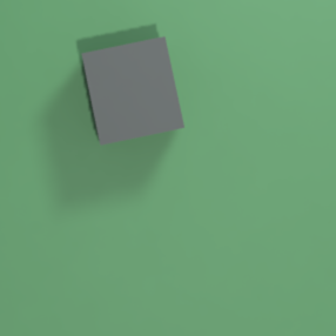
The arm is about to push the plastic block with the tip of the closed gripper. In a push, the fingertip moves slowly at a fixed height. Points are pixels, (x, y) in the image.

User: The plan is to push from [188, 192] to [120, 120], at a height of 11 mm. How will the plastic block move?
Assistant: It slides, and turns clockwise by about 20° (seen from above).
